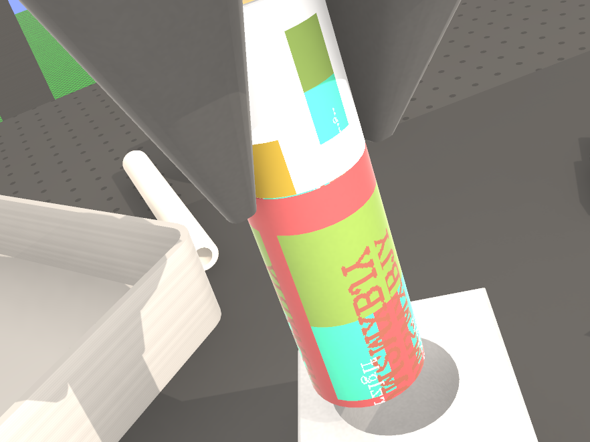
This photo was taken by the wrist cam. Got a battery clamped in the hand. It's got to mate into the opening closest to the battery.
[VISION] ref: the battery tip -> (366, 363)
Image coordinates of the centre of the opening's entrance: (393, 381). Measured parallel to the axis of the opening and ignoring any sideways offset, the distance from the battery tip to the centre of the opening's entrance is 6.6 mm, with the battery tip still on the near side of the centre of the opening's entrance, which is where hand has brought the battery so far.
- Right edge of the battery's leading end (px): (423, 347)
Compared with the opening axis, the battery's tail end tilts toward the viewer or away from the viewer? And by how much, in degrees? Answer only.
3 deg away
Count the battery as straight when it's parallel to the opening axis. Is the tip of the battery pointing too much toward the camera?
Yes
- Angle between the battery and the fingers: 29 deg
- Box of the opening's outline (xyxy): [331, 335, 459, 435]
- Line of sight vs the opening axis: 43 deg
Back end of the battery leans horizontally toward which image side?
Left
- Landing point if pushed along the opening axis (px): (374, 388)
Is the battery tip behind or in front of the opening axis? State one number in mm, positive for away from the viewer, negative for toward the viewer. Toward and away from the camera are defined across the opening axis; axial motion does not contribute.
-0.4
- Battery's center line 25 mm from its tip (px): (329, 252)
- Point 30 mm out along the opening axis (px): (360, 255)
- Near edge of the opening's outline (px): (408, 432)
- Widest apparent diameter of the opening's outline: 129 px
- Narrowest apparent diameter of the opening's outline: 98 px
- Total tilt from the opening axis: 3 deg
